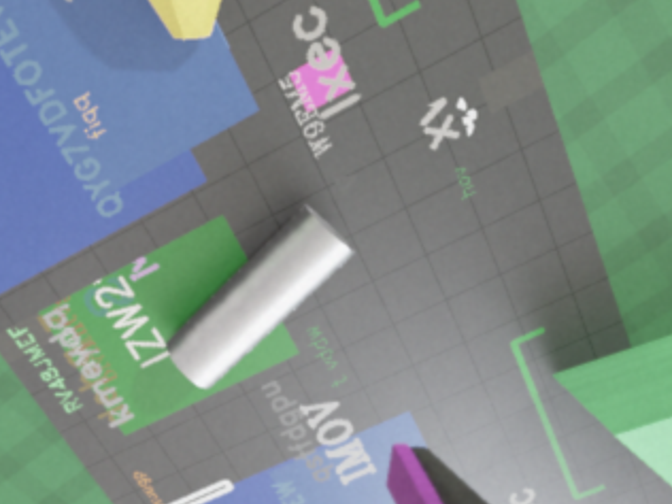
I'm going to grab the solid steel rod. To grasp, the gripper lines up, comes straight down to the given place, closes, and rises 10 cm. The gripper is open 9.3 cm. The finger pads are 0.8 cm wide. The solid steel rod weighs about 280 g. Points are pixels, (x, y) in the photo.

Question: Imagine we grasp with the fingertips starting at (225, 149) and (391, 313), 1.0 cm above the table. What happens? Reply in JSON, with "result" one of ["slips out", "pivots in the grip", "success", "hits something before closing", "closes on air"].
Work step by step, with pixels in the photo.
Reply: Way in: clear.
The fingers overlap it by 1.4 cm from their tips.
Width at the pads: 2.5 cm
Once gripped, the pads press on it about 5° from head-on.
Weight: about 280 g
Center of mass: (256, 299), 3.1 cm horizontally from the middle of where it's gripped
The pads can hold that.
Answer: {"result": "success"}
